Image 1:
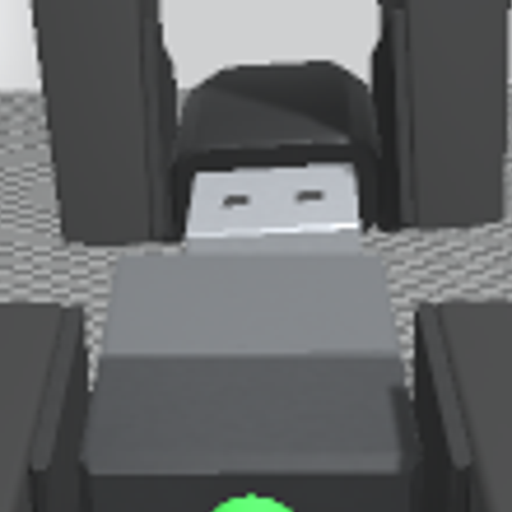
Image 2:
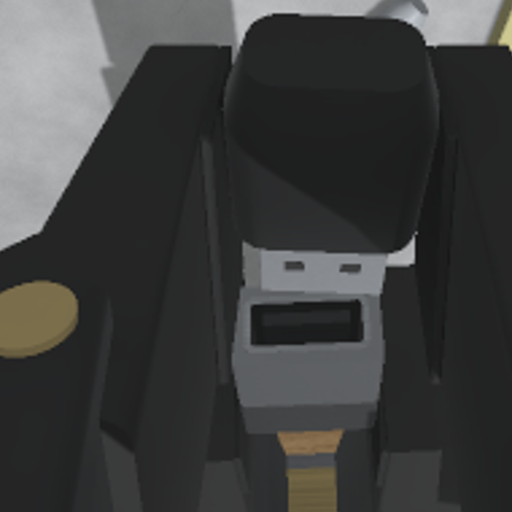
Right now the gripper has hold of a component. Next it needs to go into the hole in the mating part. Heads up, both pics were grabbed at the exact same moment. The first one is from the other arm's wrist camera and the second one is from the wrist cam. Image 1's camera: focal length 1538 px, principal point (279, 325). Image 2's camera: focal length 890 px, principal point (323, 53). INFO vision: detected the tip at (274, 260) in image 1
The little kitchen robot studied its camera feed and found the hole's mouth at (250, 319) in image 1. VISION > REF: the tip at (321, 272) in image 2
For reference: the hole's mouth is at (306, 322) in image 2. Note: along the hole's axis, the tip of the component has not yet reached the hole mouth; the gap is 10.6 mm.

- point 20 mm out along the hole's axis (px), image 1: (250, 199)
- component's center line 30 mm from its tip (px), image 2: (332, 91)
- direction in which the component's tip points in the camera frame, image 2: [-0.03, 0.64, 0.77]
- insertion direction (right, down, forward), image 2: [0.00, 0.64, 0.77]
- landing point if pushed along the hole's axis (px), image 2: (321, 315)
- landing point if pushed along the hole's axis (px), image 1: (276, 329)
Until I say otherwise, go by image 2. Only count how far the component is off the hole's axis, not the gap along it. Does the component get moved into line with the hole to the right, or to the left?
left
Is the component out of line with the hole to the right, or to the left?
right
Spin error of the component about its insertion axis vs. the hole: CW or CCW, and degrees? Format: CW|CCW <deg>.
CW 4.4
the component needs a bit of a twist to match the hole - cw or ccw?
ccw
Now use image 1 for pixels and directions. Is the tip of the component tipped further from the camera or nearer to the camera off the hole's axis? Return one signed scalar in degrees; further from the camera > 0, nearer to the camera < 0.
-0.1
